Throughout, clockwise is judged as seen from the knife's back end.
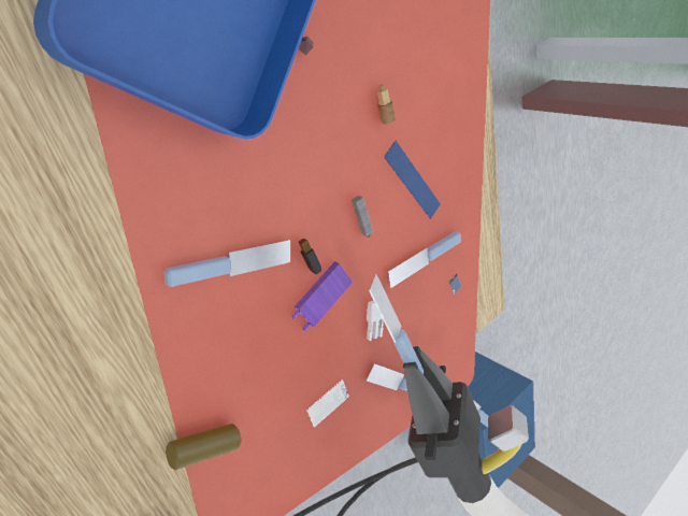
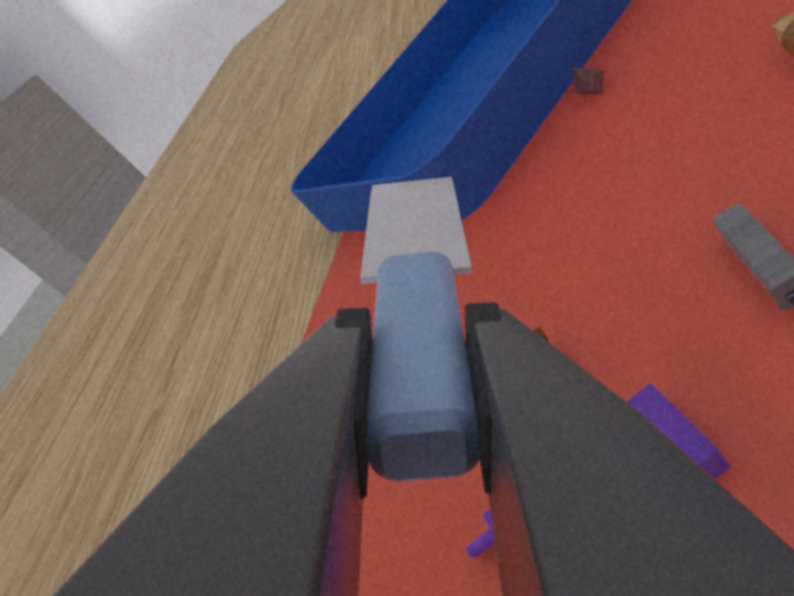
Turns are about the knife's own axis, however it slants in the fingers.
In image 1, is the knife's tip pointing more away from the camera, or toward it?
Toward
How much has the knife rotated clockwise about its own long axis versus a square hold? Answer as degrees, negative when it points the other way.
-3.4
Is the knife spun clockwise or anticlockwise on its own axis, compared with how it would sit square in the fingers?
Anticlockwise
